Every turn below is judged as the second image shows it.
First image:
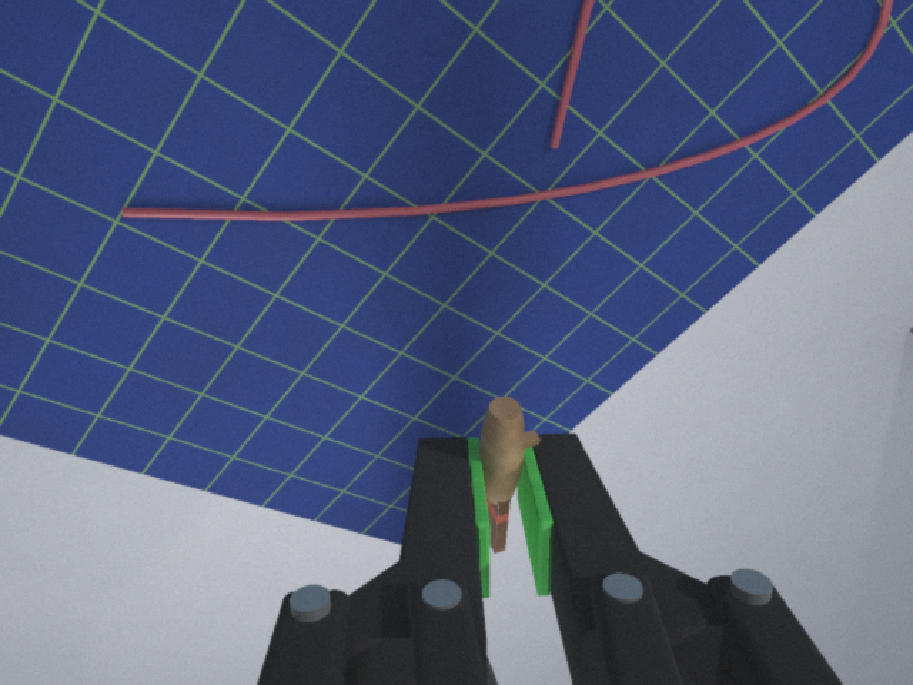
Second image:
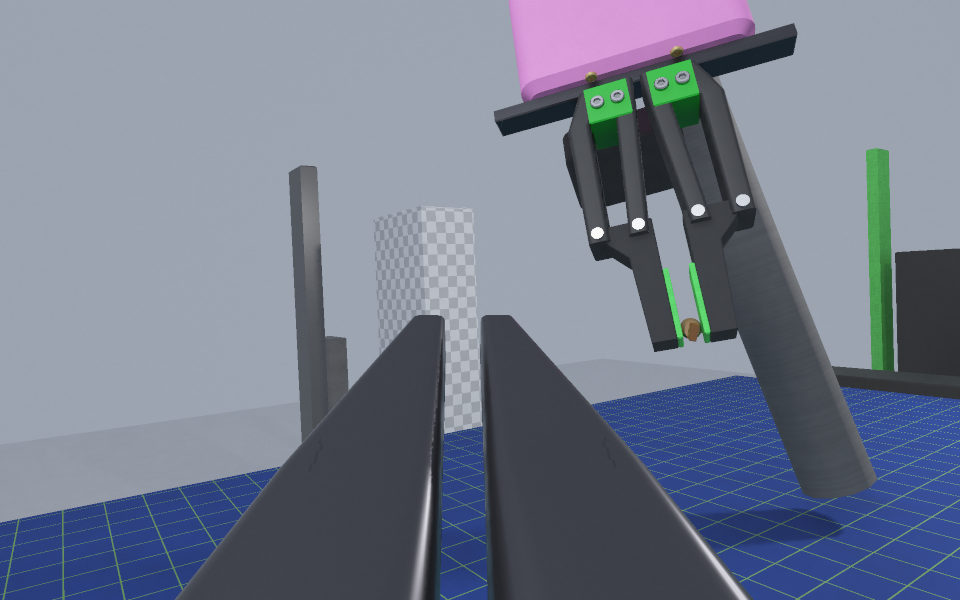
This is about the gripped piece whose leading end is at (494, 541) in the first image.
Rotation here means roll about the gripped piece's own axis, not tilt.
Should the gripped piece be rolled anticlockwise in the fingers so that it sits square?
Yes
